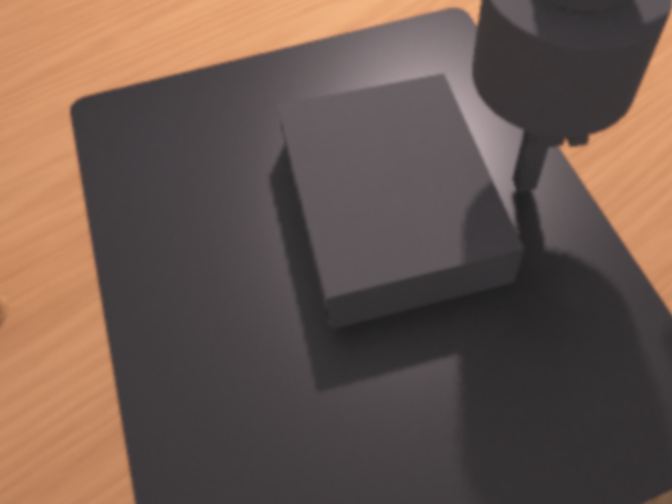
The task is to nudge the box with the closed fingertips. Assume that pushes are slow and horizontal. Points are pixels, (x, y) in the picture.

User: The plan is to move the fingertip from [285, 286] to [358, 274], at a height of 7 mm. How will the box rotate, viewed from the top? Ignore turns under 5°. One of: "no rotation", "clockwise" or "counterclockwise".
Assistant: counterclockwise
